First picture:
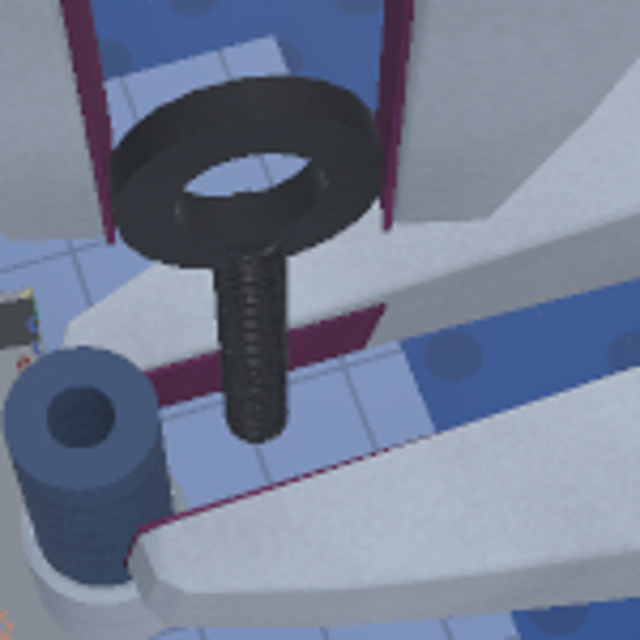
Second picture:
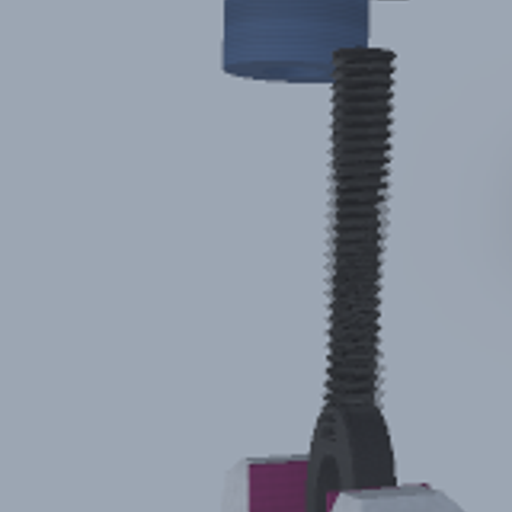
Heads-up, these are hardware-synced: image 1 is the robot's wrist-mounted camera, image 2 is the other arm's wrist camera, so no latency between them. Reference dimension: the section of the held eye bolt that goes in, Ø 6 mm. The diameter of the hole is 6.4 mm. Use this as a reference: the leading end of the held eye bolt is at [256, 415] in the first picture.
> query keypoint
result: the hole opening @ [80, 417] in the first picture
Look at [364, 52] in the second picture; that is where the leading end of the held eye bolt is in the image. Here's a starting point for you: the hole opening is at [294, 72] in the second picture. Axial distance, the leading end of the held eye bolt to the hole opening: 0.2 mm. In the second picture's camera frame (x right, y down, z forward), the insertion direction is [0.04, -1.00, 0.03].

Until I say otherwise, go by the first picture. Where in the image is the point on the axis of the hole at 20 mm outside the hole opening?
[57, 314]
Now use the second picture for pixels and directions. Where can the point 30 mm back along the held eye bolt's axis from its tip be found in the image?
[352, 387]
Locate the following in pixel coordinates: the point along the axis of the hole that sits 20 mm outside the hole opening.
[287, 274]
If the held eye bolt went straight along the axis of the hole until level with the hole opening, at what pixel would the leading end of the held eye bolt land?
[364, 50]
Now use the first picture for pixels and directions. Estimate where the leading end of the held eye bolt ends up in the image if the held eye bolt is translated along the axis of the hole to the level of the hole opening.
[256, 416]
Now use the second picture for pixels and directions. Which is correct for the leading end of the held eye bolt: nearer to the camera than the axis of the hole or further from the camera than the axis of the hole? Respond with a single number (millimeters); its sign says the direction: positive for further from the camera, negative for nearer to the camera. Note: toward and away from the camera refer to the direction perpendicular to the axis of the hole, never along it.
-15
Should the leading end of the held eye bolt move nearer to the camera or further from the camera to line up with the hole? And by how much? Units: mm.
further, 15 mm
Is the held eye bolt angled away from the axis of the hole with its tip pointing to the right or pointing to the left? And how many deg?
0°
